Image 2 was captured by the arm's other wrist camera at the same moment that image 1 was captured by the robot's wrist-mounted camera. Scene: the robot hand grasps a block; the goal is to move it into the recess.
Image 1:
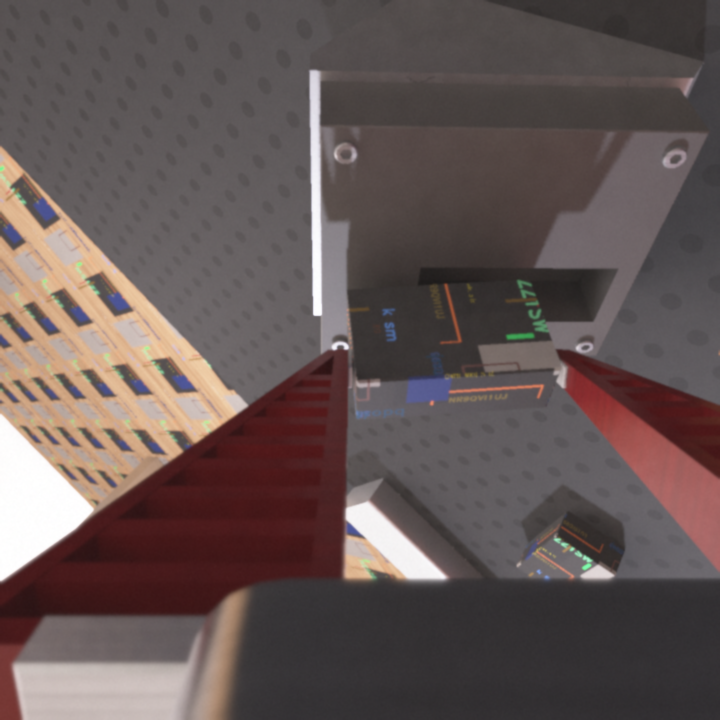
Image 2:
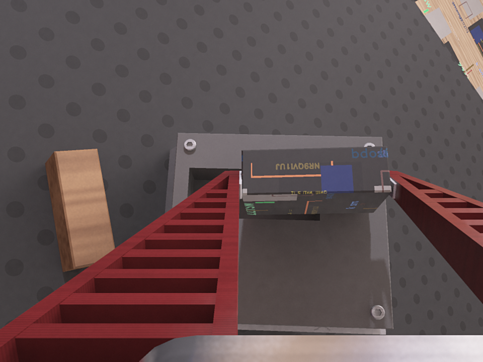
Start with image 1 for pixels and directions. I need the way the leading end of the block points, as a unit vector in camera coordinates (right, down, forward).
[-0.08, -0.77, 0.63]
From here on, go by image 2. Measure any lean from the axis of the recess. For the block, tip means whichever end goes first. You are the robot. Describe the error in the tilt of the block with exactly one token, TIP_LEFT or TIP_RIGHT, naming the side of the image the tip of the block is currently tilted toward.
TIP_RIGHT
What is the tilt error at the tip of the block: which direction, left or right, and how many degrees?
Right, 3°
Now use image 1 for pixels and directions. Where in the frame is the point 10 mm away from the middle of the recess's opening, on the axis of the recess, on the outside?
[518, 324]
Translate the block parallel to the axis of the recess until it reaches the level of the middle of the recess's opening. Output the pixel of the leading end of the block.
[433, 293]
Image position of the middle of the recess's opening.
[511, 296]
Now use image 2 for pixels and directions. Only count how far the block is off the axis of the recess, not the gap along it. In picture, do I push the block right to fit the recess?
No
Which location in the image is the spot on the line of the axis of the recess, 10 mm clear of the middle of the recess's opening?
[253, 186]
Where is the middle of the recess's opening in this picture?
[253, 193]
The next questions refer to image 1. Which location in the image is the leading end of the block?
[435, 304]
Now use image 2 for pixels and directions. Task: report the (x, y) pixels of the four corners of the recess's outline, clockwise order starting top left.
[189, 167], [319, 170], [320, 220], [185, 217]
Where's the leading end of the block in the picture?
[309, 194]
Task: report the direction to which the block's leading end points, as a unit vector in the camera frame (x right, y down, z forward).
[0.08, 0.29, 0.95]
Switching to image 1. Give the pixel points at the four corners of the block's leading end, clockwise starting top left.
[348, 289], [526, 279], [515, 317], [348, 327]
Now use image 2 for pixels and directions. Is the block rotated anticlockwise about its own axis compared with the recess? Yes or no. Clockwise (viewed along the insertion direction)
yes
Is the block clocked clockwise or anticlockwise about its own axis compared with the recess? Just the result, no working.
anticlockwise
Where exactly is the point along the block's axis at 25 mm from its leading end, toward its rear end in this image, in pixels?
[313, 174]
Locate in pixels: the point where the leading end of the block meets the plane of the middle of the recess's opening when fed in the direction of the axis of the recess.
[307, 197]
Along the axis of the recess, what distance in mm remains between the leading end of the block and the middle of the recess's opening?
4 mm
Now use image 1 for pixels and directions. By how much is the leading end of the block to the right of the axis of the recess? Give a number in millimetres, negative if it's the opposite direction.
-19
